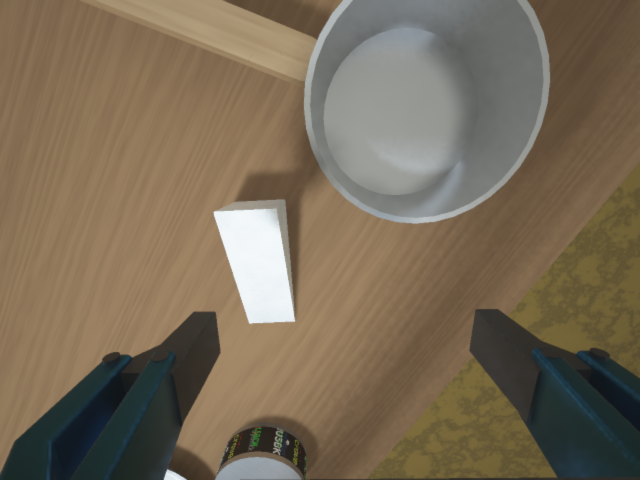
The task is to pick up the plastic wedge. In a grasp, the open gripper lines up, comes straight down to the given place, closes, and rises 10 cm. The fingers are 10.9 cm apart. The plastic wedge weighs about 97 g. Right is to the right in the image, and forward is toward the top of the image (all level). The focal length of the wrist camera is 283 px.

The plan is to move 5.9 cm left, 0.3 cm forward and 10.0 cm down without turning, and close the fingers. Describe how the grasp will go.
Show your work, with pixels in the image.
Open fingertips: [186, 253] and [328, 252]
Their height above the table: 1.9 cm
Way in: clear.
The fingers overlap it by 1.7 cm from their tips.
Width at the pads: 4.0 cm
Once gripped, the pads press on it head-on.
Weight: about 97 g
Center of mass: [260, 252], 0.1 cm horizontally from the middle of where it's gripped
The pads can hold that.
Answer: It's held firmly, and lifts cleanly.

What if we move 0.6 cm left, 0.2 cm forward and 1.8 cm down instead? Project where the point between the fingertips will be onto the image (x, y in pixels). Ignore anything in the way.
[330, 306]

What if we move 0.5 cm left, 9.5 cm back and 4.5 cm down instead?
[328, 415]

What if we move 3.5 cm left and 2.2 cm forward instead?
[260, 283]

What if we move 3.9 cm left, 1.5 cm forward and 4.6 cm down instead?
[271, 262]
